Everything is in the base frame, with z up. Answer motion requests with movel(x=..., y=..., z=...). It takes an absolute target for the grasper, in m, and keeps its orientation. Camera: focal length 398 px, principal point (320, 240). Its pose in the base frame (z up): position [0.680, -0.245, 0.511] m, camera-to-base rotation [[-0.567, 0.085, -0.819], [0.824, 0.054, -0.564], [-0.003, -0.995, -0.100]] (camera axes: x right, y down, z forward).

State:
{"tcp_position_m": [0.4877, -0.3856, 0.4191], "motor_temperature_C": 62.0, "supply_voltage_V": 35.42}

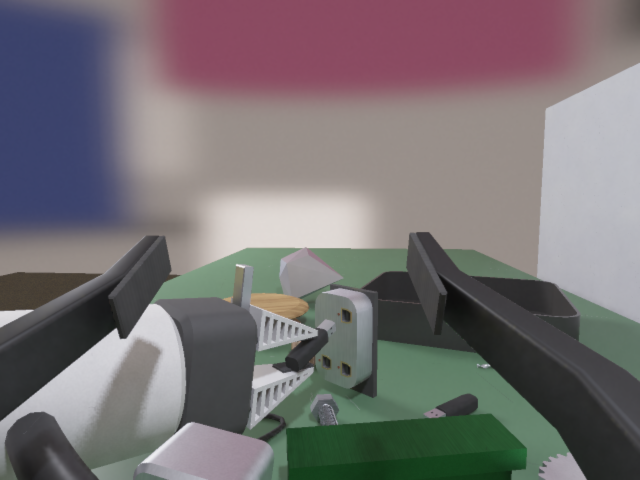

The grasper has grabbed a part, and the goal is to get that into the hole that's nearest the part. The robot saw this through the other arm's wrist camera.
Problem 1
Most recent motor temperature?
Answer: 62.0 C

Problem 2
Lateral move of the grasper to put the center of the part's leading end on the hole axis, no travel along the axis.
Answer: movel(x=0.4878, y=-0.3849, z=0.4224)
